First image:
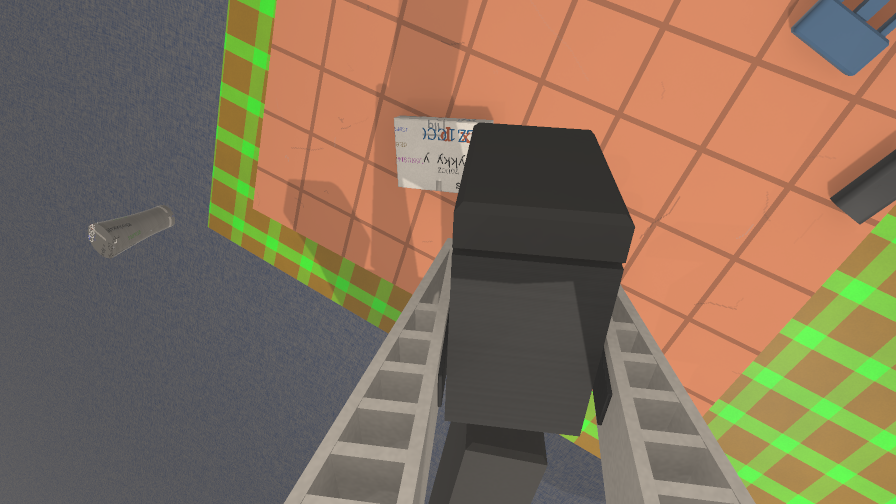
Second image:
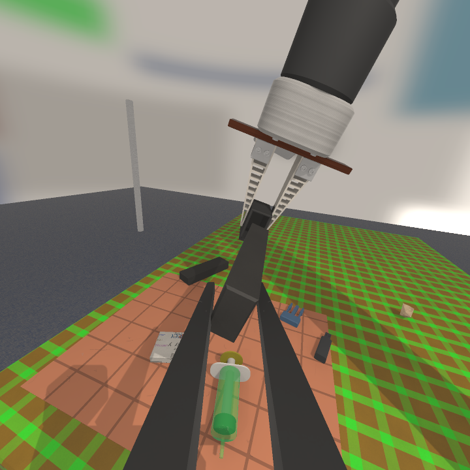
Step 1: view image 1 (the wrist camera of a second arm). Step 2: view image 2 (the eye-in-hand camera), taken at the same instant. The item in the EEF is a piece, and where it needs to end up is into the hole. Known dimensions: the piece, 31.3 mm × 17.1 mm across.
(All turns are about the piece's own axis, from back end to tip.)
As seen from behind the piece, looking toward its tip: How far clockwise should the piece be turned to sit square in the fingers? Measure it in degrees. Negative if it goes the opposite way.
-23
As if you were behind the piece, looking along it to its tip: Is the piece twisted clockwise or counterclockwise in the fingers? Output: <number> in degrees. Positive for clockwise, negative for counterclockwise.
23
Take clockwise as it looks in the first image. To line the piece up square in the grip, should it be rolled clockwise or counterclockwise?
clockwise
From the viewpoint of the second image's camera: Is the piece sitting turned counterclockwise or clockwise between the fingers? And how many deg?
clockwise, 23°
